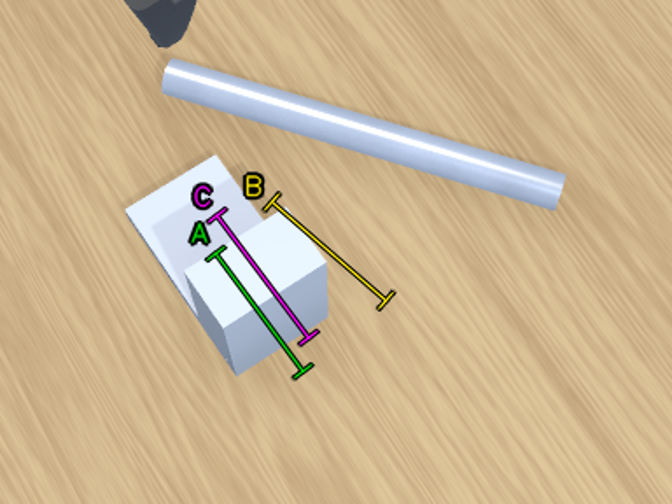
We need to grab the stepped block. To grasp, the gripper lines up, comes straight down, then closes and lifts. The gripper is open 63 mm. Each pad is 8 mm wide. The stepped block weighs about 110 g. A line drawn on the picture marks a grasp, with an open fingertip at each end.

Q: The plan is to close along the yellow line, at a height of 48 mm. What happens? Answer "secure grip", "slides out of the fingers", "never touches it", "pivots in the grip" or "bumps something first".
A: slides out of the fingers
